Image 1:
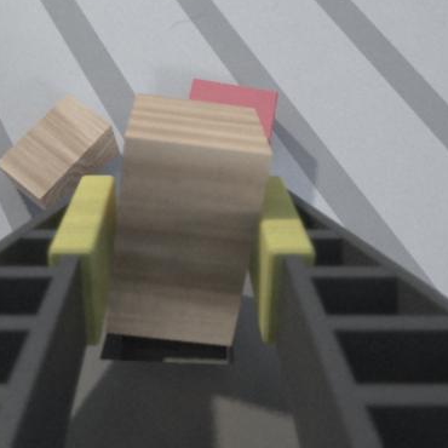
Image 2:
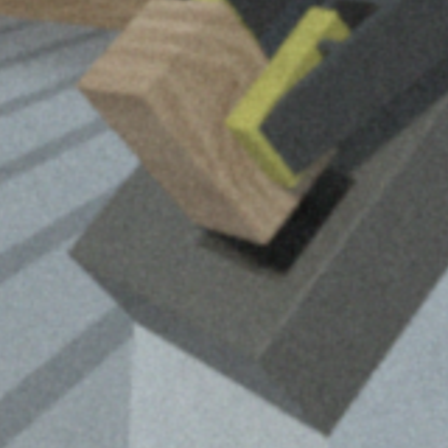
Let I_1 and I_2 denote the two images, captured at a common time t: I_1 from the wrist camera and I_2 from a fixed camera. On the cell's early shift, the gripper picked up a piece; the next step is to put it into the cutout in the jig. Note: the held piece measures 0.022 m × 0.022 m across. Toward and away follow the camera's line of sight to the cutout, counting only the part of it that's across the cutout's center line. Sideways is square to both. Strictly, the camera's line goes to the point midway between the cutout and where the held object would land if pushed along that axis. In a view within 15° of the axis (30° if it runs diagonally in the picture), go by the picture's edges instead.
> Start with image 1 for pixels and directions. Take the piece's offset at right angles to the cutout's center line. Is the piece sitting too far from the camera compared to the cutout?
No
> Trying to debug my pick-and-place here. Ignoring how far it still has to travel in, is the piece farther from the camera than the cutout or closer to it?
Closer
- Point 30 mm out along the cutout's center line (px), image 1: (169, 179)
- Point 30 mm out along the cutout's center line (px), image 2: (190, 109)
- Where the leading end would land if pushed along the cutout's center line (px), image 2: (279, 206)
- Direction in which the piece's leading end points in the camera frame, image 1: [-0.13, 0.91, 0.39]
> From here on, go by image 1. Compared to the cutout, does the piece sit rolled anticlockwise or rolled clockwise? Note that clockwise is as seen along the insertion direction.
Anticlockwise
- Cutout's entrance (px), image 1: (170, 319)
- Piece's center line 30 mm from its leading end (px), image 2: (169, 71)
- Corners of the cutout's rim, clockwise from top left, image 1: (119, 282), (229, 285), (234, 364), (99, 359)
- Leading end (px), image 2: (264, 187)
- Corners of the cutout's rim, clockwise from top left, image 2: (270, 147), (358, 179), (278, 285), (194, 243)
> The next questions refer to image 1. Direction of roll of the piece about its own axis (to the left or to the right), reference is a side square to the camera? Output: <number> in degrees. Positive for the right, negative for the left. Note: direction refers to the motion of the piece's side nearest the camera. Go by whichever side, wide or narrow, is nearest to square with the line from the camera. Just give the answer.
4
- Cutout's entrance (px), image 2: (274, 212)
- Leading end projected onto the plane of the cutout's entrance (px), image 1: (170, 323)
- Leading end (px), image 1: (169, 298)
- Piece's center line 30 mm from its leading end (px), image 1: (191, 156)
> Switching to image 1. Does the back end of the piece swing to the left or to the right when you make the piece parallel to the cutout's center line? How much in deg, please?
Left, 8°
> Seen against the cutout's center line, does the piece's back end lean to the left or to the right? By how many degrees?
Right, 8°
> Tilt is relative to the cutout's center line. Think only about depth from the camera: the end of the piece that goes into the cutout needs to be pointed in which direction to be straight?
Toward the camera
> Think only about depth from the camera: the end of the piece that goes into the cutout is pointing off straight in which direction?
Away from the camera
